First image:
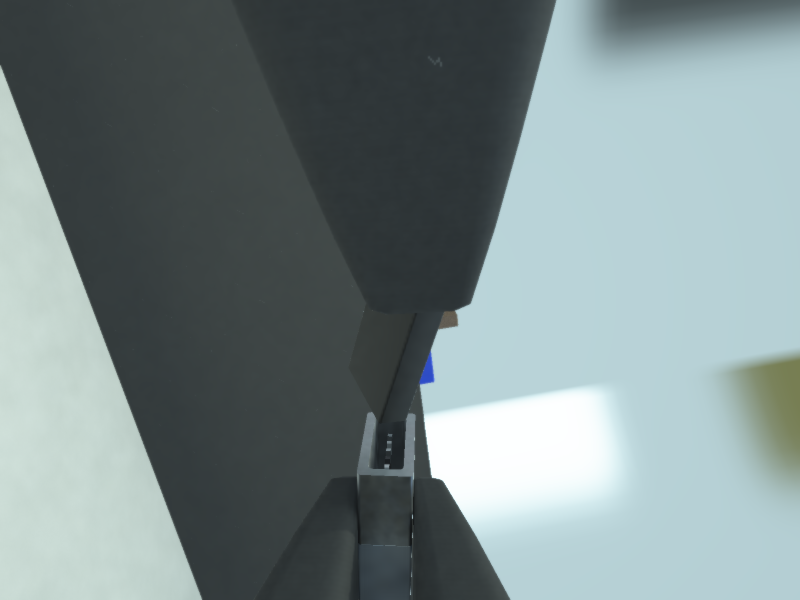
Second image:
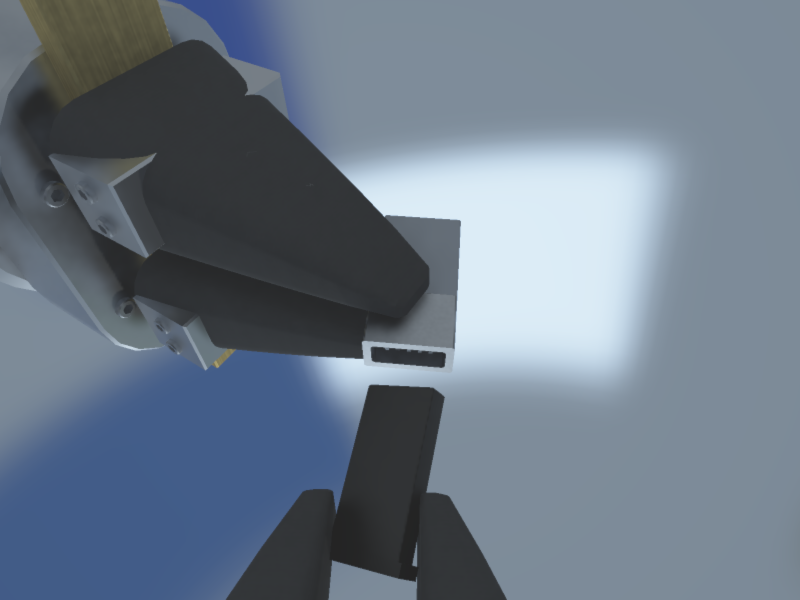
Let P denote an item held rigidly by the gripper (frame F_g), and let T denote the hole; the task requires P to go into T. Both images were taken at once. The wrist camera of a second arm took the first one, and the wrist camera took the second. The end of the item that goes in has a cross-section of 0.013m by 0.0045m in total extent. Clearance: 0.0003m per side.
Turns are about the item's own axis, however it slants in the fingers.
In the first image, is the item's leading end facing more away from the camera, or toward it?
away
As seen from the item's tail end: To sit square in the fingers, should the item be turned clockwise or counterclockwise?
clockwise
